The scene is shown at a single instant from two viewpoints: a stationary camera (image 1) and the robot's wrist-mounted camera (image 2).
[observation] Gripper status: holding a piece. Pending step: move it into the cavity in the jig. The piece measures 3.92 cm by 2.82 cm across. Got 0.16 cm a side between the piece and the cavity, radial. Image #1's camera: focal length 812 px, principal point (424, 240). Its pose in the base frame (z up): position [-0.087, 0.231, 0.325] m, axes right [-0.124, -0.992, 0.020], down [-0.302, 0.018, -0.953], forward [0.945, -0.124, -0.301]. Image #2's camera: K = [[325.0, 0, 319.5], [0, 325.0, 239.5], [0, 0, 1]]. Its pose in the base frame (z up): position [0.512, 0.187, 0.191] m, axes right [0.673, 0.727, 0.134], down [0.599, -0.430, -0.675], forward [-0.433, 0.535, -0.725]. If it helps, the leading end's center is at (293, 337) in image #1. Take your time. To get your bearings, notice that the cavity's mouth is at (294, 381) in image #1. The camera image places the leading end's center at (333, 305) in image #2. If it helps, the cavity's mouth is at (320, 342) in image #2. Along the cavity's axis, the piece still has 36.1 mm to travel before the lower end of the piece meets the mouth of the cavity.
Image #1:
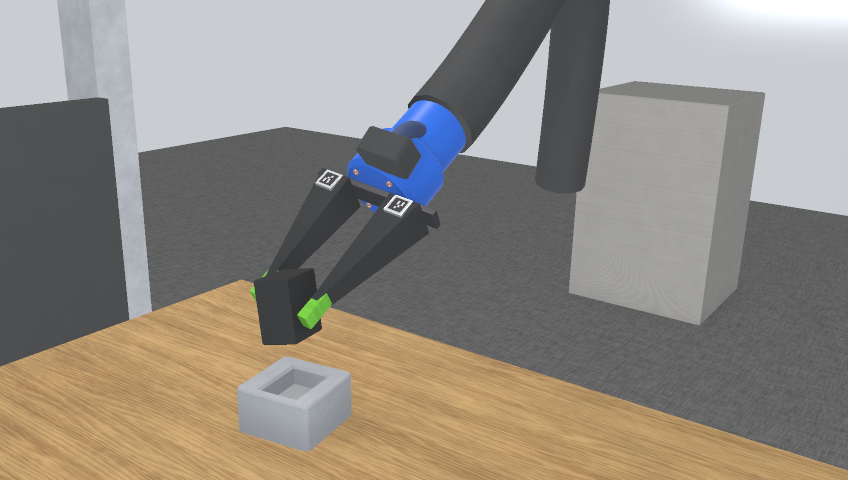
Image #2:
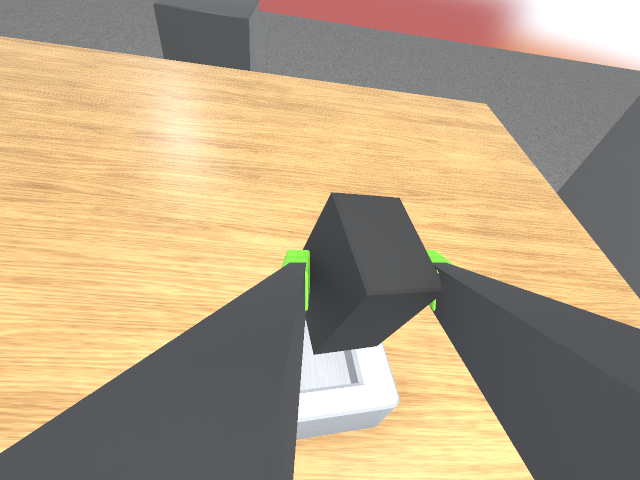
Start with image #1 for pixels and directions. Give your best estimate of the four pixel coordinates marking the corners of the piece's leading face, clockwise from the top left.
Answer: (264, 344), (290, 330), (320, 330), (295, 344)
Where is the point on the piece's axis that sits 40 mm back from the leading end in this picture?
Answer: (285, 284)
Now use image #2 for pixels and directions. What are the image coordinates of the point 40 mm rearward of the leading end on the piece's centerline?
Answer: (375, 252)
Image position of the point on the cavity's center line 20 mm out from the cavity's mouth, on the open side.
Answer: (325, 323)
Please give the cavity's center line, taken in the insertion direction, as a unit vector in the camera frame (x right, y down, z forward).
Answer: [-0.13, 0.68, 0.73]
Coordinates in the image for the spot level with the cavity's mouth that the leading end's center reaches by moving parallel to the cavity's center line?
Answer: (321, 343)
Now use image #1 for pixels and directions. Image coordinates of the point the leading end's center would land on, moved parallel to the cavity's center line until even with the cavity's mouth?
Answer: (294, 381)
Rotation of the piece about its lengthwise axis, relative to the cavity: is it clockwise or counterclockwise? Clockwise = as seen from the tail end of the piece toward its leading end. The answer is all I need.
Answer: Counterclockwise
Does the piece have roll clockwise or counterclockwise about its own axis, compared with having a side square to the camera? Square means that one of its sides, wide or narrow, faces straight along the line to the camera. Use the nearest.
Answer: Clockwise
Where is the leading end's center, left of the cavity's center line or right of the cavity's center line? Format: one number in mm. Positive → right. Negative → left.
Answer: -0.2
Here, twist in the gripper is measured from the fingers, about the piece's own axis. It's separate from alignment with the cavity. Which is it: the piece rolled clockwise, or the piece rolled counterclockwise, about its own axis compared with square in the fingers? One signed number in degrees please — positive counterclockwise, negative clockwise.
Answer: 14.1
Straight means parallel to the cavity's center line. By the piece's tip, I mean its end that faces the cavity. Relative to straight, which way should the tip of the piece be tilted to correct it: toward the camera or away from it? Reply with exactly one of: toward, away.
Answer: away
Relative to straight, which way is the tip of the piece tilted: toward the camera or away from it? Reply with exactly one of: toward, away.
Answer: toward
